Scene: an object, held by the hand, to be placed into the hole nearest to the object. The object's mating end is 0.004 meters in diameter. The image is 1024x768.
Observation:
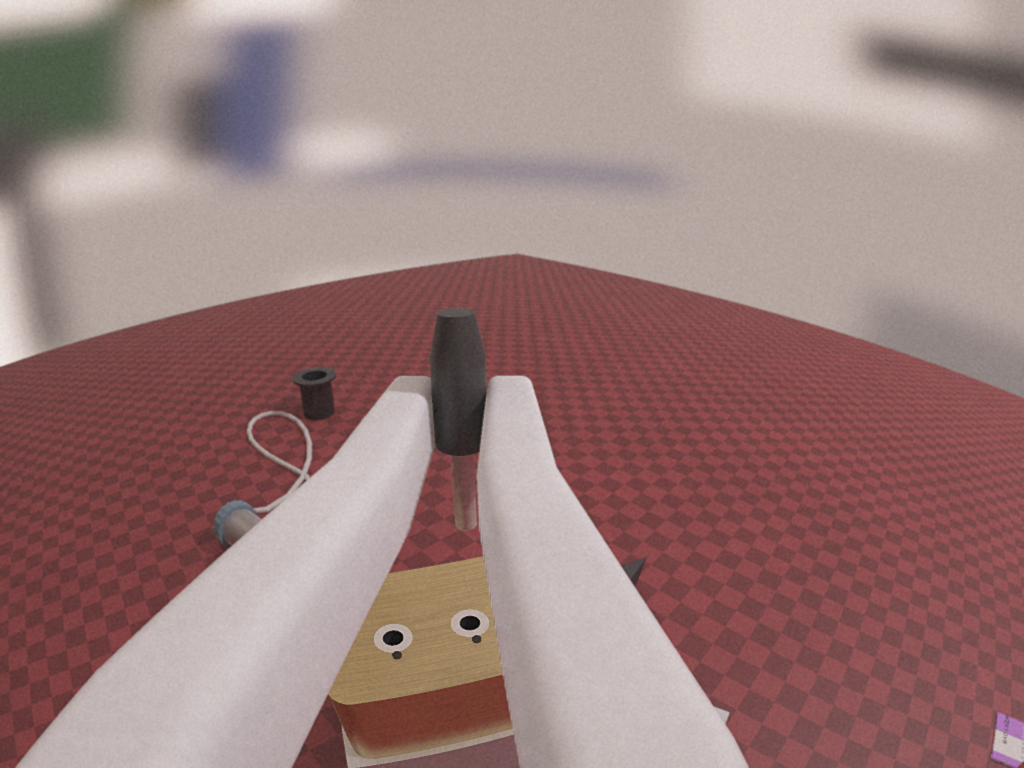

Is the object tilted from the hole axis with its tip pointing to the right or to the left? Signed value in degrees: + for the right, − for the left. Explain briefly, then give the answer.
Tip at x=466, y=526
30 mm back along its center line: x=458, y=376
If it were straight, that would be at x=460, y=373
The difference has a component of 2.3 px to the left
At about 6.25 px/mm, that's 2.3 / 6.25 = 0.4 mm
Its tail end leans asin(0.4 / 30) = 1° that way, so its tip points to the right
=> +1
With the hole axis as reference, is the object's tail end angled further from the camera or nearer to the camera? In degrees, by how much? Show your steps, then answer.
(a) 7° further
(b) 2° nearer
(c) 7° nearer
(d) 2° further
Tip at x=466, y=526
30 mm back along its center line: x=458, y=376
If it were straight, that would be at x=460, y=373
The difference has a component of 2.2 px nearer to the camera
At about 2.03 px/mm, that's 2.2 / 2.03 = 1.1 mm
Its tail end leans asin(1.1 / 30) = 2° that way, so its tip points further from the camera
=> b
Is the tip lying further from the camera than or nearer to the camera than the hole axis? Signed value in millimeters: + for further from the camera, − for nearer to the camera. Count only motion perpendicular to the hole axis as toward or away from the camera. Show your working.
Tip at x=466, y=526, hole at x=469, y=623
Gap along the axis ≈ 24.5 mm
Pushed straight in, it lands at x=471, y=615
Its miss has a component of 7.7 px further from the camera
Scale that way ≈ 3.33 px/mm
Offset = 7.7 / 3.33 = 2.3 mm
=> +2.3
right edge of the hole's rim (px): x=480, y=622
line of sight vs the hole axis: 42°
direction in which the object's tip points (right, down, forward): [0.00, 0.93, 0.38]
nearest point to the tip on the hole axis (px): x=464, y=533
